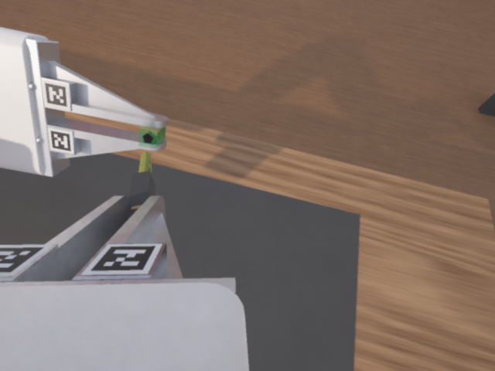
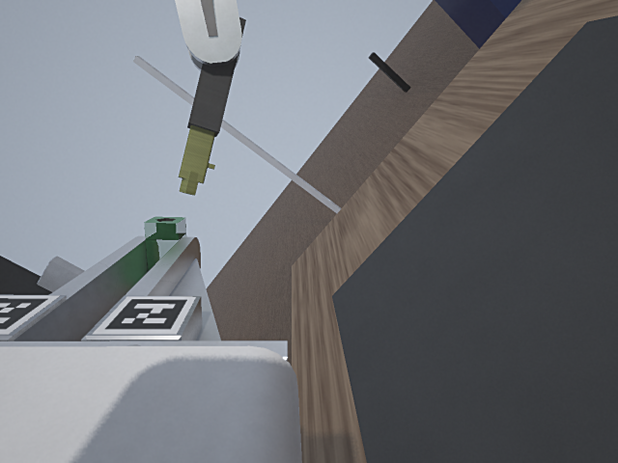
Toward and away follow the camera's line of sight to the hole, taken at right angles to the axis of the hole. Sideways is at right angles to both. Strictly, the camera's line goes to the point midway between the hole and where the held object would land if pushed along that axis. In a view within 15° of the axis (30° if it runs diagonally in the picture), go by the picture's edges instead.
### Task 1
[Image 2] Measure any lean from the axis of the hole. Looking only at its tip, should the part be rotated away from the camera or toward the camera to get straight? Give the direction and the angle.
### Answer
Away from the camera, 9.4°
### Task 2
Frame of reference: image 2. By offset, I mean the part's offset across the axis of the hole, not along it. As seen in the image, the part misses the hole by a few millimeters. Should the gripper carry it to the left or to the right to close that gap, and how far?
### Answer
To the left, 7.8 mm
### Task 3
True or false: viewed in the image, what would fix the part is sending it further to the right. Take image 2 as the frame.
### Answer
False
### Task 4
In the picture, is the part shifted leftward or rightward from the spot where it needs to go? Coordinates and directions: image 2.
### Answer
It's shifted rightward.
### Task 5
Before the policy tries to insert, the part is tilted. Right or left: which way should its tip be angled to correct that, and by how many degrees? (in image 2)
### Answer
Right, 15.0 degrees
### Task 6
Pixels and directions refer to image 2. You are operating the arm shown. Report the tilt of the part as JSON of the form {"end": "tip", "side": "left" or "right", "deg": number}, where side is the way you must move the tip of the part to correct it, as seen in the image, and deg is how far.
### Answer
{"end": "tip", "side": "right", "deg": 15.0}
